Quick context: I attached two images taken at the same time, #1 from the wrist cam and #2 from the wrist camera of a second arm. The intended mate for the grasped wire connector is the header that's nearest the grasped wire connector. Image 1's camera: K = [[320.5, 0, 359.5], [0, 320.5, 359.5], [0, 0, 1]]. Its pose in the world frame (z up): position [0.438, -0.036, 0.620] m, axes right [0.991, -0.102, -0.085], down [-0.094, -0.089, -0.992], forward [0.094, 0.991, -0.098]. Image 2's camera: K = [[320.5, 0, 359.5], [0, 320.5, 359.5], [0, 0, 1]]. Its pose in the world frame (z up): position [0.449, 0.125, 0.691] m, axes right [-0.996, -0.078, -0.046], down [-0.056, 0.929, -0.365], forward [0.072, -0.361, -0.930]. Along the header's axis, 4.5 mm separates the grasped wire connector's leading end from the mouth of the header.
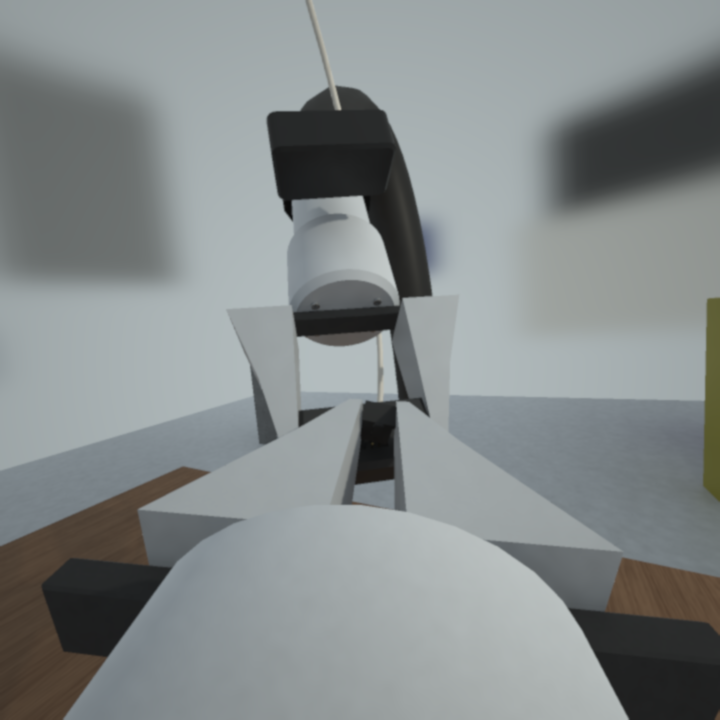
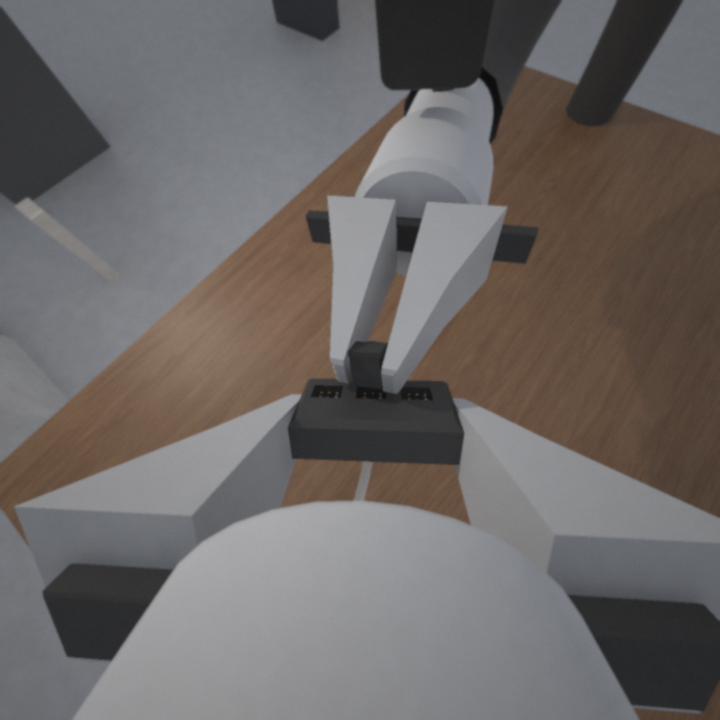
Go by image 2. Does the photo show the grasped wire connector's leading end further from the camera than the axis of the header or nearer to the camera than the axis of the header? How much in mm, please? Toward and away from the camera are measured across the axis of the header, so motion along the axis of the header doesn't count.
0.0 mm
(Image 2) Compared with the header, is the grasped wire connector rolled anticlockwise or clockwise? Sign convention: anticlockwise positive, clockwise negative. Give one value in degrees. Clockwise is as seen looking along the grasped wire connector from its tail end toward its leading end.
-18
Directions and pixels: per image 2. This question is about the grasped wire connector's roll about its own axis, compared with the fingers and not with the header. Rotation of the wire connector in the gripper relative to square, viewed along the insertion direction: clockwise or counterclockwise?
Clockwise
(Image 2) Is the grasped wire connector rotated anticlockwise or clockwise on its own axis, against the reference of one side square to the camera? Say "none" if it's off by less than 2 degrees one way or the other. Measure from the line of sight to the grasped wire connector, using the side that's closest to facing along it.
Clockwise
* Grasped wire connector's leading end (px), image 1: (374, 432)
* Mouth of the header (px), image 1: (373, 438)
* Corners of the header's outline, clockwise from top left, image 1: (358, 430), (384, 427), (388, 446), (361, 449)
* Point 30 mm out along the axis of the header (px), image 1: (379, 395)
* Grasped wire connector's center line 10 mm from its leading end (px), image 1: (378, 419)
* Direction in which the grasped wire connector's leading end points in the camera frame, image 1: [-0.14, 0.68, 0.72]
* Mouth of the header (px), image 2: (371, 392)
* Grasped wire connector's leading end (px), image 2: (371, 382)
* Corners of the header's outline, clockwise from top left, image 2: (357, 385), (386, 386), (386, 399), (355, 398)
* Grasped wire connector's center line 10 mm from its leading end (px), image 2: (368, 357)
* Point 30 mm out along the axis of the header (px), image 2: (371, 316)
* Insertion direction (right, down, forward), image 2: [0.02, 0.90, 0.44]
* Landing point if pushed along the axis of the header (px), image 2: (371, 392)
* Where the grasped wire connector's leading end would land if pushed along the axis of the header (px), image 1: (373, 438)
